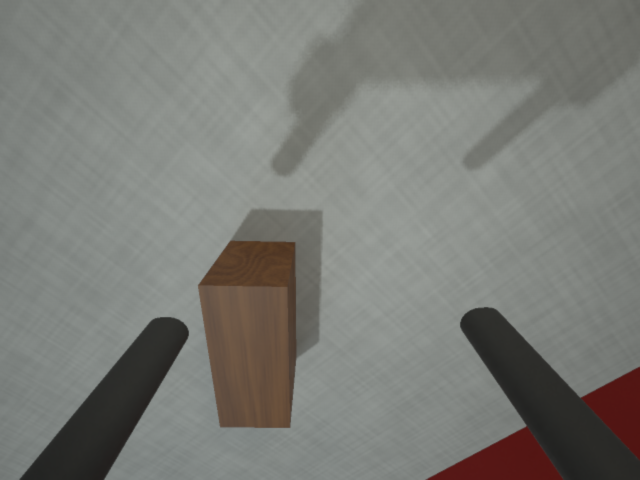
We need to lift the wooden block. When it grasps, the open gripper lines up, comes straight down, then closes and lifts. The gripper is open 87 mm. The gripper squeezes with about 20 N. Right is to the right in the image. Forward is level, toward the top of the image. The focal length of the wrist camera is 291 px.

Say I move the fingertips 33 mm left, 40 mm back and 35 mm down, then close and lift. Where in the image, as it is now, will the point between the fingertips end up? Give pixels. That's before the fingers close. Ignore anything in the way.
[254, 343]

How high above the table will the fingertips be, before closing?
58 mm

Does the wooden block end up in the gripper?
No.

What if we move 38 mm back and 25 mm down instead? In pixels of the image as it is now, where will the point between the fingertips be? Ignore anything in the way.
[322, 355]
